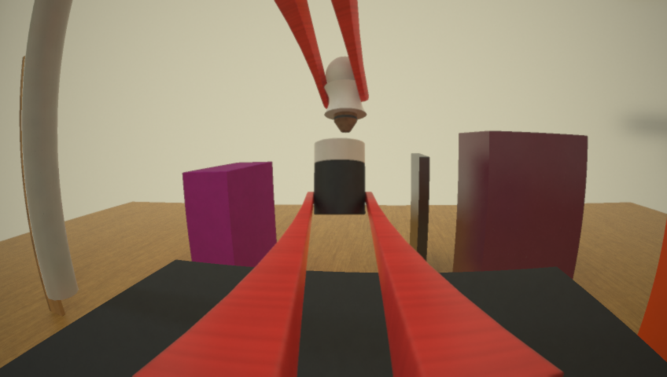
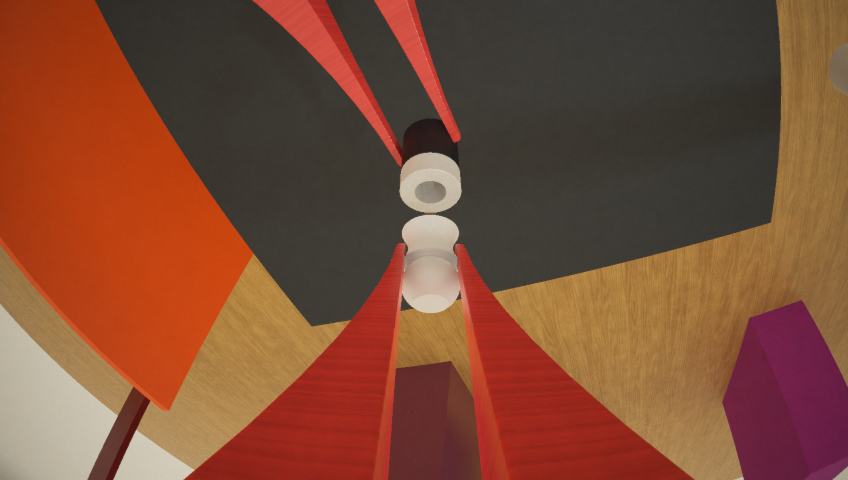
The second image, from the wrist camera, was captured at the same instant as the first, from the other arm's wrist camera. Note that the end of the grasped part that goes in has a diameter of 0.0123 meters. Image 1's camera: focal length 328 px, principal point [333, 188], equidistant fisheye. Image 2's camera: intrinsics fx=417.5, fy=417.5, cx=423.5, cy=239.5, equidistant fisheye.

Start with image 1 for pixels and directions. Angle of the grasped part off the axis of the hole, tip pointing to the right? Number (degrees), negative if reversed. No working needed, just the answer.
0
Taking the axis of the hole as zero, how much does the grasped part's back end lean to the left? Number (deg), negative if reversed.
0
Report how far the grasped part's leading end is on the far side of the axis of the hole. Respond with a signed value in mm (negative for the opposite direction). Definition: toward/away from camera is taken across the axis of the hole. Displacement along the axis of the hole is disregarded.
5
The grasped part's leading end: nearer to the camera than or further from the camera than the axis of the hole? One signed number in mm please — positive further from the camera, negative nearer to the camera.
5
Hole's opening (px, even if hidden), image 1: [339, 143]
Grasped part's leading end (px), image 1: [345, 131]
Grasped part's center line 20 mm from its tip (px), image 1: [345, 96]
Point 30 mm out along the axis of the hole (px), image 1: [339, 88]
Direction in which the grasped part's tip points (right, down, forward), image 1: [0.00, 1.00, -0.09]
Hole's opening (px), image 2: [430, 192]
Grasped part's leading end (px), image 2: [430, 216]
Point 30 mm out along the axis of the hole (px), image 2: [430, 250]
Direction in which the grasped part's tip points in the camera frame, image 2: [0.01, -0.78, 0.63]
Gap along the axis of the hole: 8 mm
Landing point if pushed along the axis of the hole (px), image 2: [430, 203]
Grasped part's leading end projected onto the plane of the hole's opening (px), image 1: [345, 145]
